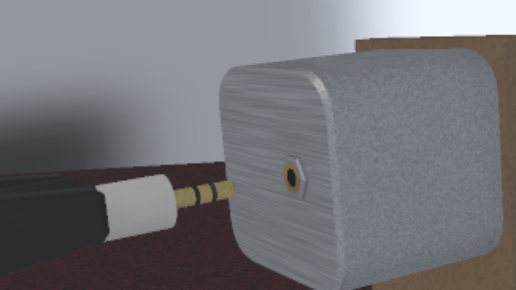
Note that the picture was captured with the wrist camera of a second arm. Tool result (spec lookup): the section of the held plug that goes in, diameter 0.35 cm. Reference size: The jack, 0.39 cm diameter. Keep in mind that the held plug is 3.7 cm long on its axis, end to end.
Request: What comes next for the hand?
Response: It's lined up and straight, so guide it straight in.
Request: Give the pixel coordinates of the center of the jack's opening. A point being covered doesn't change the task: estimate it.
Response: (291, 177)
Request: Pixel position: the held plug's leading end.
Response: (233, 188)
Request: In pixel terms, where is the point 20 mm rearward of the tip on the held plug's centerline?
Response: (136, 206)
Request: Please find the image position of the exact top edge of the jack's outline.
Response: (290, 168)
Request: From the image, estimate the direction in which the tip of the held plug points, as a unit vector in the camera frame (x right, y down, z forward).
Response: [0.88, -0.17, 0.45]
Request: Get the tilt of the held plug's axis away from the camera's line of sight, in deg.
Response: 66°
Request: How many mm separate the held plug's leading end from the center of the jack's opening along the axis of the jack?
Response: 13.3 mm
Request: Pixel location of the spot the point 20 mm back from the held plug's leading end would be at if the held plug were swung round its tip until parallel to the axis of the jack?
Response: (136, 206)
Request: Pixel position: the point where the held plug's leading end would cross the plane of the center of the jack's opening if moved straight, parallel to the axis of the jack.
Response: (291, 177)
